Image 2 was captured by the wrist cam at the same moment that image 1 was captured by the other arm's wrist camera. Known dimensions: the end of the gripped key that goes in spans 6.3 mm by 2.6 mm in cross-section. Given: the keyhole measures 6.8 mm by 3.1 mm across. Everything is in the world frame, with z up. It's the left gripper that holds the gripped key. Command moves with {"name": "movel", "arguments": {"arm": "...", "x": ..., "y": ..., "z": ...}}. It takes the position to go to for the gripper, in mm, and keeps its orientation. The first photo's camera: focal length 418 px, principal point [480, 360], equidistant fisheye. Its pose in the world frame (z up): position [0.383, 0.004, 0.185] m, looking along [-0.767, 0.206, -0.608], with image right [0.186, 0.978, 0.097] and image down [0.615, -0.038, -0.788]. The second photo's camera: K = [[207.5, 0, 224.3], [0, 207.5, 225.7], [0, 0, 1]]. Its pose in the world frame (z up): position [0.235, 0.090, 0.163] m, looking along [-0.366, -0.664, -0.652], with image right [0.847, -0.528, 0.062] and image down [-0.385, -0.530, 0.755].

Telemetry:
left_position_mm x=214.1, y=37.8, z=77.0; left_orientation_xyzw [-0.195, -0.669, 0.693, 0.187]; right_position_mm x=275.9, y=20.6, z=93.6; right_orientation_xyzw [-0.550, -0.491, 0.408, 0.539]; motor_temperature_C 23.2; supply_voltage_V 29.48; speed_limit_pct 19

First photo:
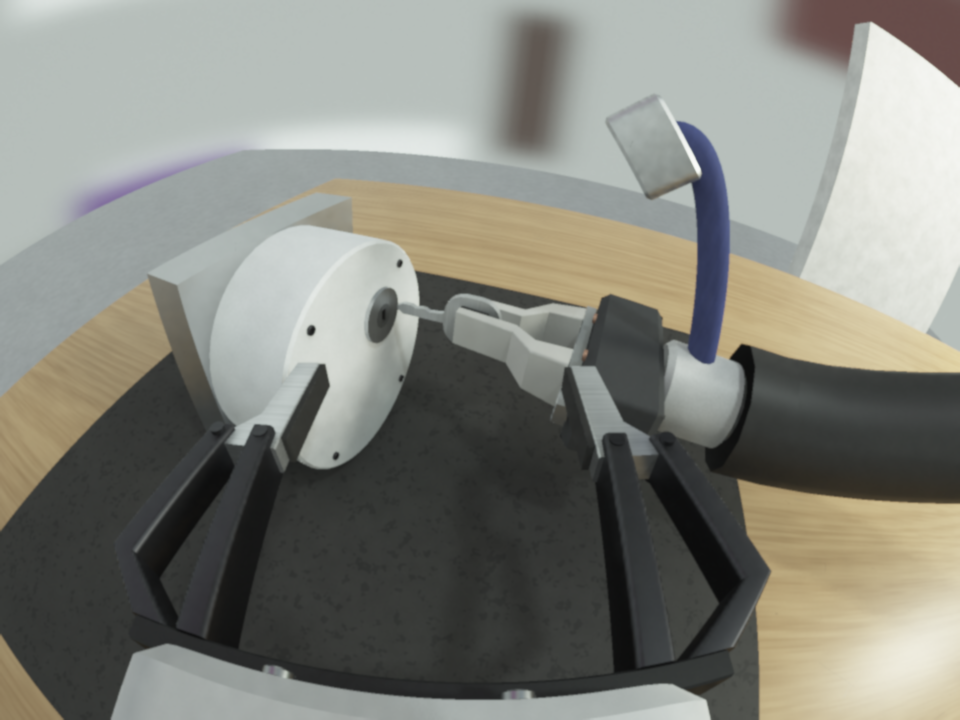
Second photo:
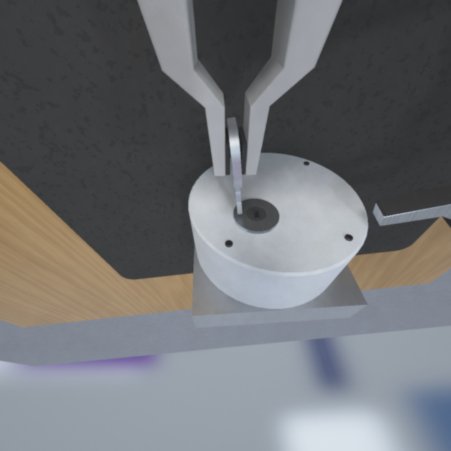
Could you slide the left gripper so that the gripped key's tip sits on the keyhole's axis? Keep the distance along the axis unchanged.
{"name": "movel", "arguments": {"arm": "left", "x": 222.9, "y": 32.3, "z": 76.1}}
